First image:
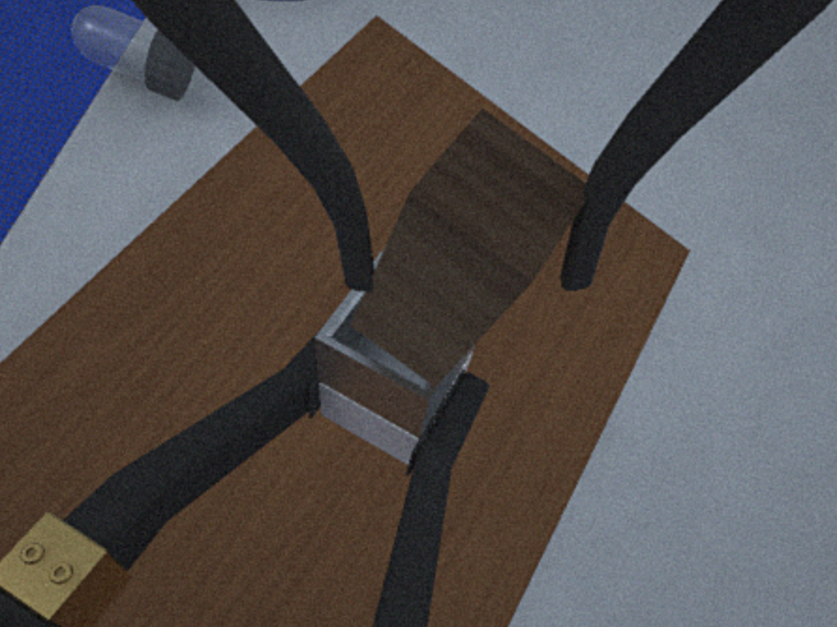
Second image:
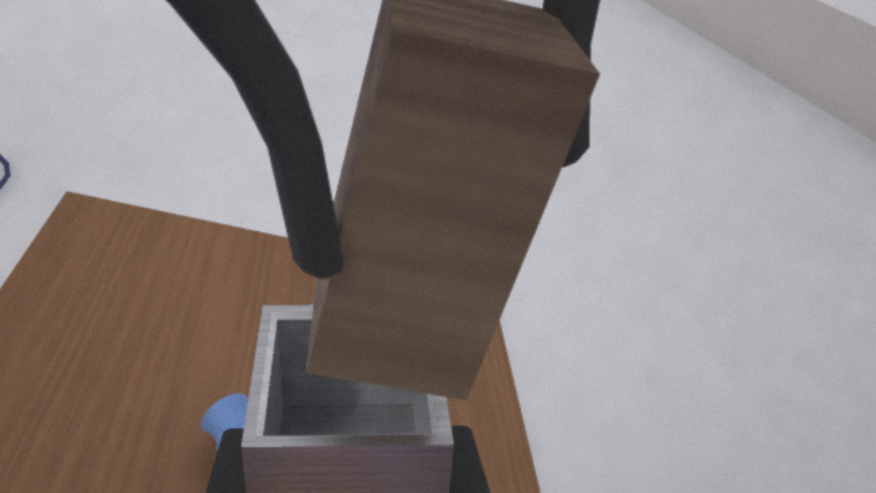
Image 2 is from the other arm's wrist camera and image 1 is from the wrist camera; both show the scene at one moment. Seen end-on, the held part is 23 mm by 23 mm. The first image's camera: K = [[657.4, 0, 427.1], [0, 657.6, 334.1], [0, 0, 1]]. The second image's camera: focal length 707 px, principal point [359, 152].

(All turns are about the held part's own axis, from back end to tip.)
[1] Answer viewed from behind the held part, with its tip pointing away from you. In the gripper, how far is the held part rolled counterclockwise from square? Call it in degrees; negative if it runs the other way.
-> -32
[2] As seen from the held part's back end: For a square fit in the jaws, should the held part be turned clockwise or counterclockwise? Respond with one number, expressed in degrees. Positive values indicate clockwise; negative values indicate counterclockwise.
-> -32
